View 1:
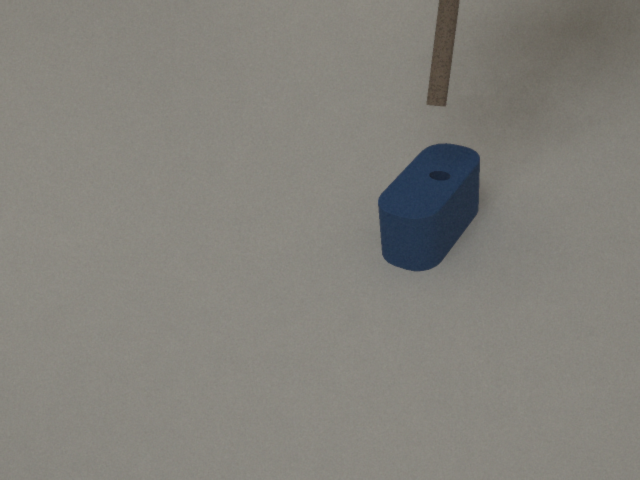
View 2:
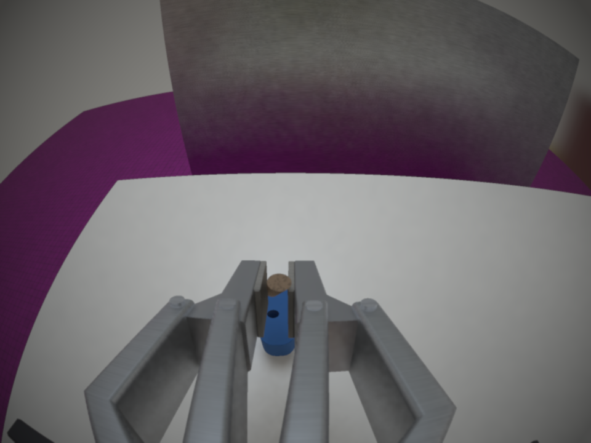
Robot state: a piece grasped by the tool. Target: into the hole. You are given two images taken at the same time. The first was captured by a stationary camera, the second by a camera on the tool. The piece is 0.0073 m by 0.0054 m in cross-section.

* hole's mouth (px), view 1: (439, 175)
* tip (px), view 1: (436, 105)
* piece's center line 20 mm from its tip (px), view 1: (443, 47)
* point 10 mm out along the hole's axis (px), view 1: (439, 153)
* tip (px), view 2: (272, 292)
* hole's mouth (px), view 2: (273, 313)
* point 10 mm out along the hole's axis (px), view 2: (272, 307)
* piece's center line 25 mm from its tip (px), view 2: (273, 290)
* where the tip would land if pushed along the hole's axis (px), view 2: (274, 313)
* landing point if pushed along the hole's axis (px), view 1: (437, 175)
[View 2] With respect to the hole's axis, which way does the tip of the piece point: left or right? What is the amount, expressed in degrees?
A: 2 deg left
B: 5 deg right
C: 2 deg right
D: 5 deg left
A
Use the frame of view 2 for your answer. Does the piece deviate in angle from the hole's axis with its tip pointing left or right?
left
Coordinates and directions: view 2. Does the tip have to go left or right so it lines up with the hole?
left
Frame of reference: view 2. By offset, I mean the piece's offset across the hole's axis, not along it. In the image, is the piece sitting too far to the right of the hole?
Yes
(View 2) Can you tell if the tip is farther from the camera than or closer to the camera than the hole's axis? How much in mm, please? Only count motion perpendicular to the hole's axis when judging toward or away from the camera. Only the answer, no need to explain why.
0.1 mm farther
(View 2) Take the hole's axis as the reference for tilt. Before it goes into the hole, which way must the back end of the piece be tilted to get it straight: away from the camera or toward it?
The back end must be tilted 29° away from the camera.
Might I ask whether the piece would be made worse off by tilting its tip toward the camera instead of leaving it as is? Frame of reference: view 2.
No
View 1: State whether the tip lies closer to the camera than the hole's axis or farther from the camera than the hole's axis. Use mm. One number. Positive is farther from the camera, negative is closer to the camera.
0.3
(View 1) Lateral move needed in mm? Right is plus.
1.0 mm
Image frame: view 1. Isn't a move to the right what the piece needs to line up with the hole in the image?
Yes
